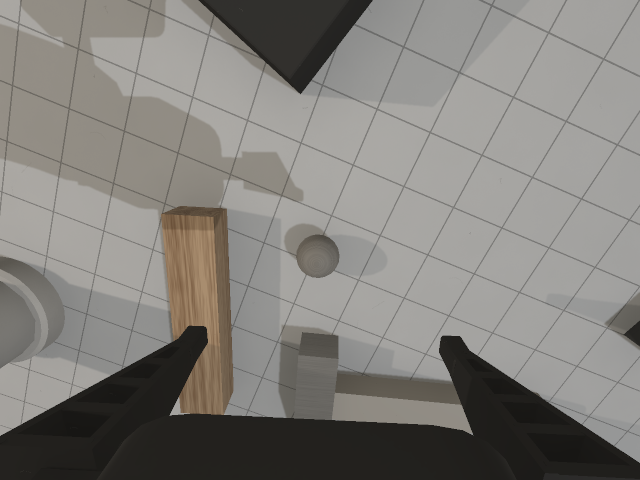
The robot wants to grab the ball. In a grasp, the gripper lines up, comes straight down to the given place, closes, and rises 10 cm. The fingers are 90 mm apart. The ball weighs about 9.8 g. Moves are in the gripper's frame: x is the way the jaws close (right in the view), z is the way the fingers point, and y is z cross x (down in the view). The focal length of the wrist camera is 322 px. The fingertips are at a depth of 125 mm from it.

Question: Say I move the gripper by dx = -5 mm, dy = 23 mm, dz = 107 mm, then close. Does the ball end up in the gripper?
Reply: No.

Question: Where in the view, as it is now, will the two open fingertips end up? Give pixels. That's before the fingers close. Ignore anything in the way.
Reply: [258, 278] and [382, 282]

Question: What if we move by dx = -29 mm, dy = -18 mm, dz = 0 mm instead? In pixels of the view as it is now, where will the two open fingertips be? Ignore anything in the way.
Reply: [129, 291] and [367, 299]

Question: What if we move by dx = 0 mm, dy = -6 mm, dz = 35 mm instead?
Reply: [233, 283] and [418, 289]
